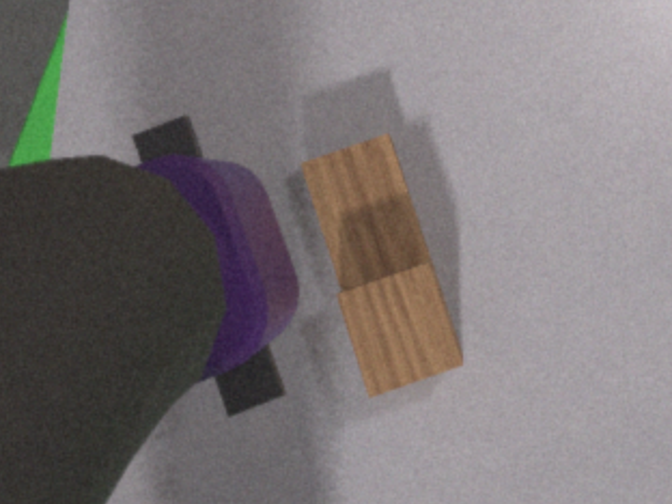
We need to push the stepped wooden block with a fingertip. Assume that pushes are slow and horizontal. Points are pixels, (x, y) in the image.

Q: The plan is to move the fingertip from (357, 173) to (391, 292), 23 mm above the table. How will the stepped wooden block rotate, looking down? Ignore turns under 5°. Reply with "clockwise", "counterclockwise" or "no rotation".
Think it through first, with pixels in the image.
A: In the image, it goes mostly down.
The center of mass is at (387, 278).
The push's line passes through the center of mass.
Pushing down, through the center of mass, slides it with almost no turn.
Answer: no rotation
